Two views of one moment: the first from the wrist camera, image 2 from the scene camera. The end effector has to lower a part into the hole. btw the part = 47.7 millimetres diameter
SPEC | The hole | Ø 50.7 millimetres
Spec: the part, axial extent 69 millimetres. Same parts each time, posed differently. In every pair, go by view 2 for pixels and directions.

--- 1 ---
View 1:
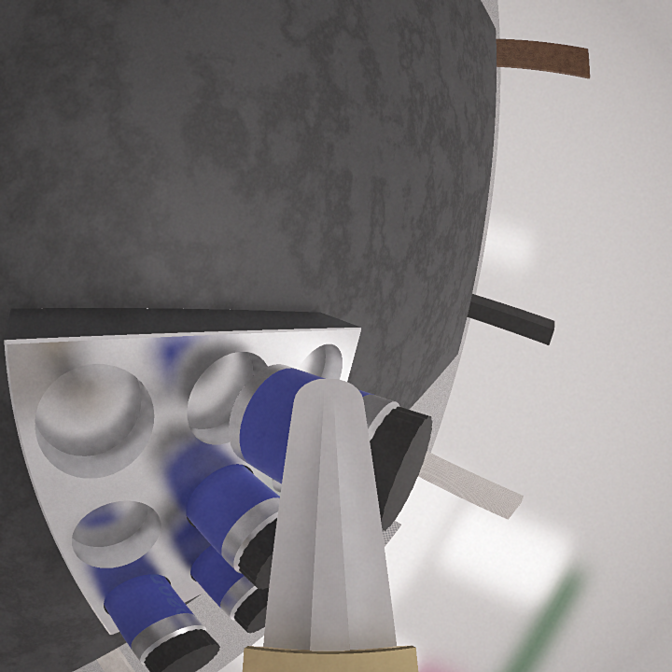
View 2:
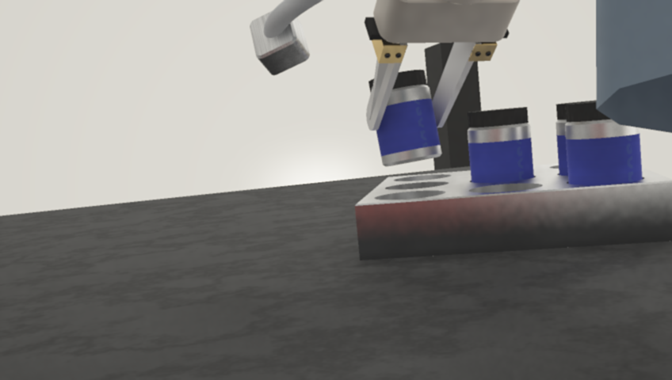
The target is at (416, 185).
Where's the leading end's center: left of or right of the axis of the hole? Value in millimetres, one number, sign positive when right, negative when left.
-1.7

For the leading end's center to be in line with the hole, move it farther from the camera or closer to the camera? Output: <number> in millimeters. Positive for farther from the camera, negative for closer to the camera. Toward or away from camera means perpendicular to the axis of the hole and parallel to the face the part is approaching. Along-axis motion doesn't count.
-4.9

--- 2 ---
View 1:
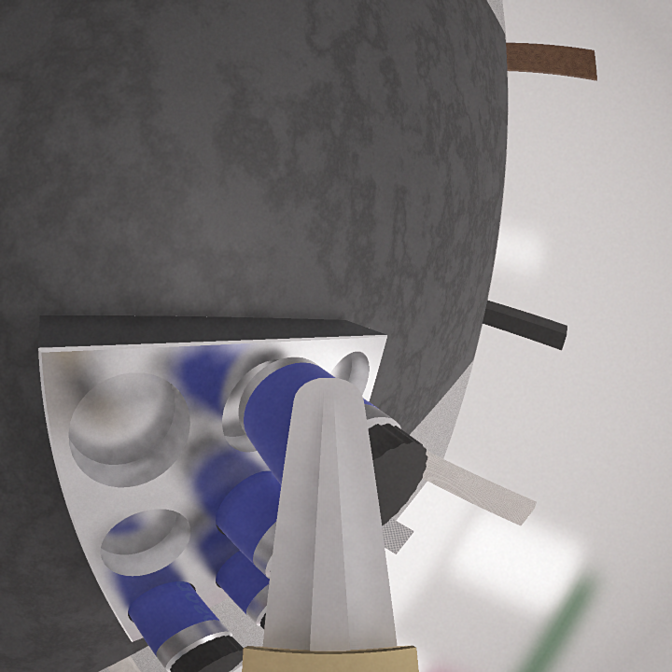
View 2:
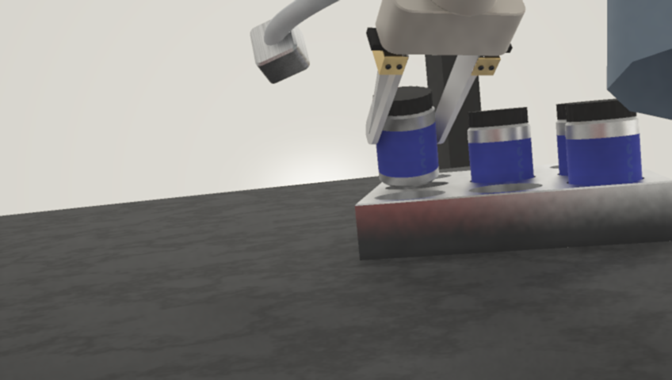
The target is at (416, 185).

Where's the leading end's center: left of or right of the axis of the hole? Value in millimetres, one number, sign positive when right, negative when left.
-5.5

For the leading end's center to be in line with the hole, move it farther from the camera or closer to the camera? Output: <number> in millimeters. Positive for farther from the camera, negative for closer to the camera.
-5.3

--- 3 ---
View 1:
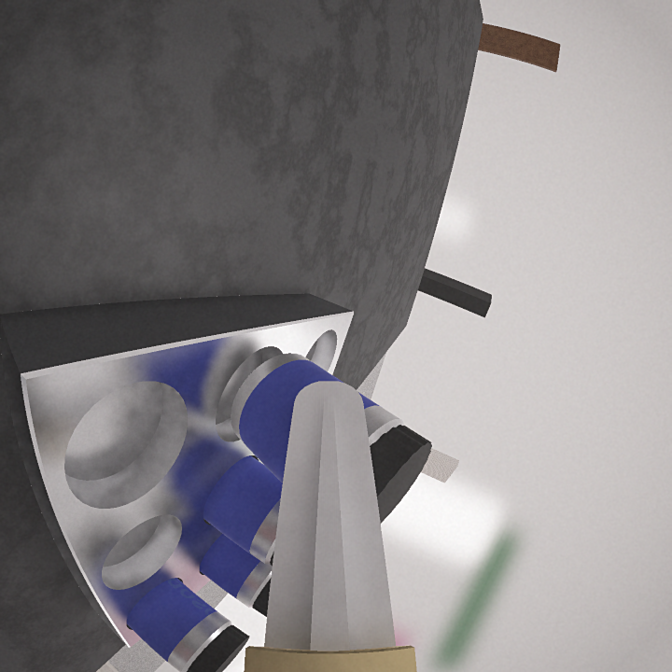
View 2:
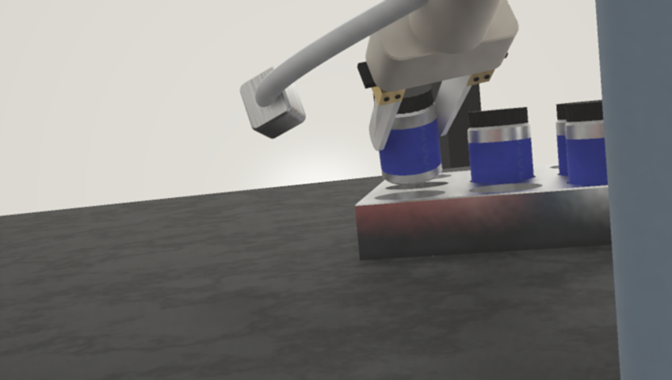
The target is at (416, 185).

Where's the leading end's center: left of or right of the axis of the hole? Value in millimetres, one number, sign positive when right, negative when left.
-2.8

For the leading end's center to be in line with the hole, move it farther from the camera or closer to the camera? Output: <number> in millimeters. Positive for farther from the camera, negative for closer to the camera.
-2.4

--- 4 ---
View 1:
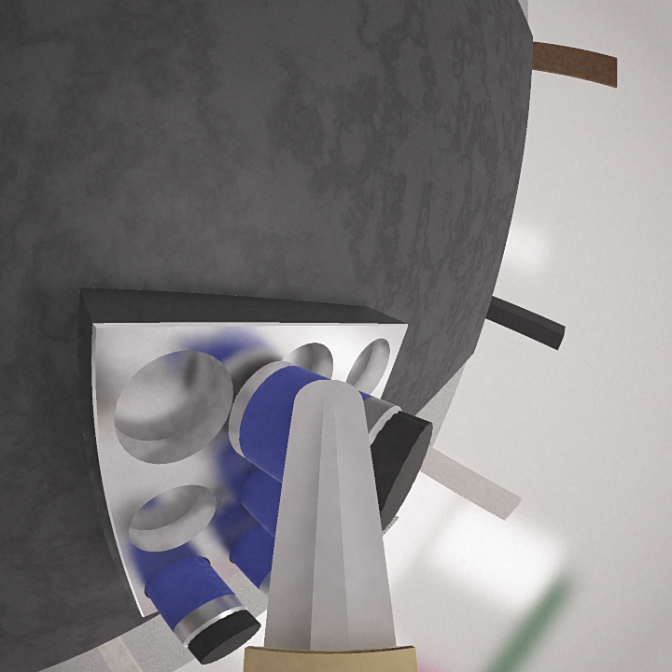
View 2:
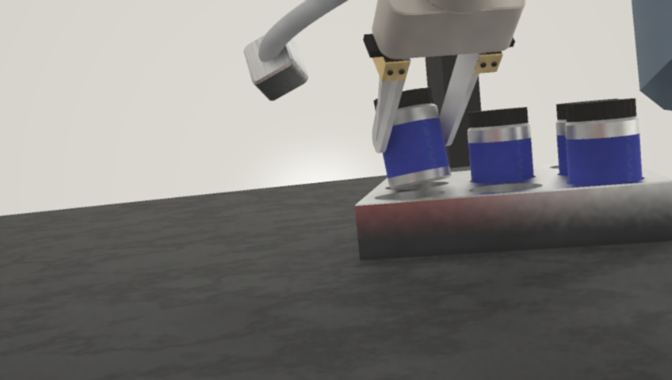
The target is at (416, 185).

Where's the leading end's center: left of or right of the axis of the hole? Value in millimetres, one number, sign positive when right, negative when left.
3.1

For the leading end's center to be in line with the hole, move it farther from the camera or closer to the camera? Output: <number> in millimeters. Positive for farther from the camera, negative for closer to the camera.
24.2

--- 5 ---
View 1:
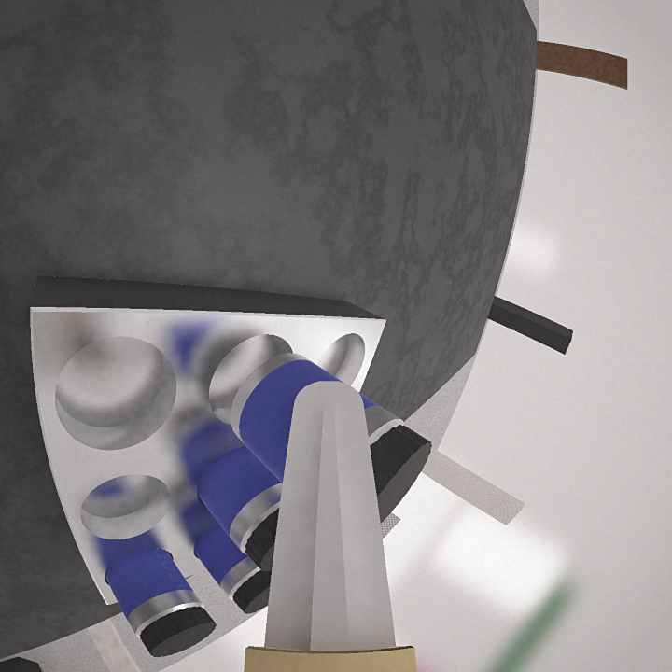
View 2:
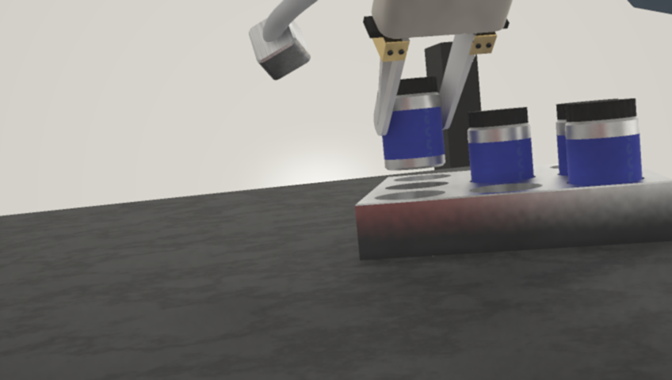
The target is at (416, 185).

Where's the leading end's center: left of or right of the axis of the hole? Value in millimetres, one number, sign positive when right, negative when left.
0.0

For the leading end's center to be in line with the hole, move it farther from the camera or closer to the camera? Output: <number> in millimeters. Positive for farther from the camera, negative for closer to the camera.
0.0

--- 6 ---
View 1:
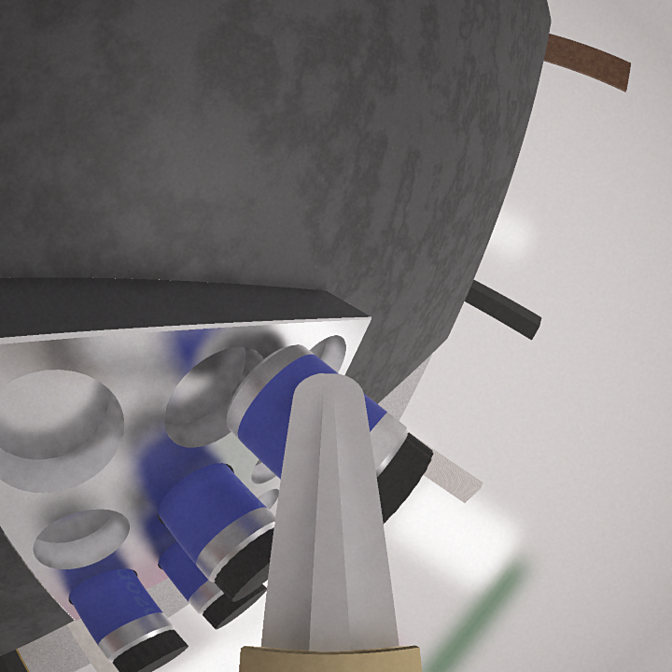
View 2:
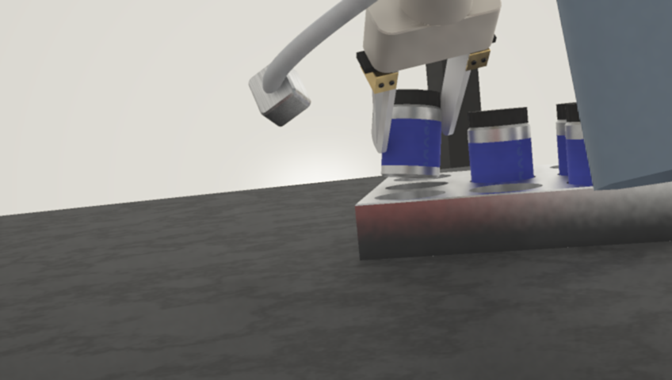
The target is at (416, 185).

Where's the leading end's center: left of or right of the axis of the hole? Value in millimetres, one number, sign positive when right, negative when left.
-4.8

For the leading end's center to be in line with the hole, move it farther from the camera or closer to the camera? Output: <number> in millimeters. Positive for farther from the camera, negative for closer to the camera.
-19.9
